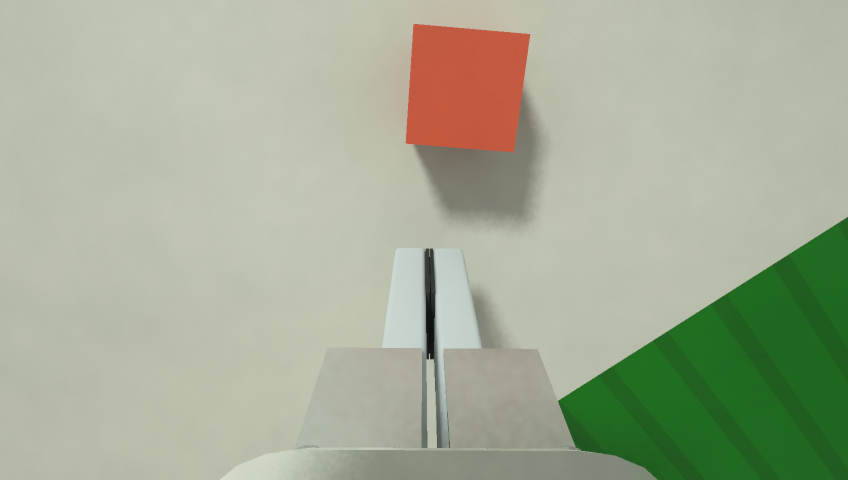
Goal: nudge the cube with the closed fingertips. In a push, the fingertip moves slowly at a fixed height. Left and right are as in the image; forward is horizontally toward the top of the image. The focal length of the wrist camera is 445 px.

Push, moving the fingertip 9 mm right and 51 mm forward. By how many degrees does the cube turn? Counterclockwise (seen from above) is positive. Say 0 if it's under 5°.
0

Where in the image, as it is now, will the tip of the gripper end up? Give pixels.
(459, 124)

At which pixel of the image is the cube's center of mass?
(461, 91)

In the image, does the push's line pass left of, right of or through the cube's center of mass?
Through it

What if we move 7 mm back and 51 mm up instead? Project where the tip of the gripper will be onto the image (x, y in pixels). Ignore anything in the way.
(431, 391)

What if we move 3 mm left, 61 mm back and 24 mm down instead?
(420, 386)
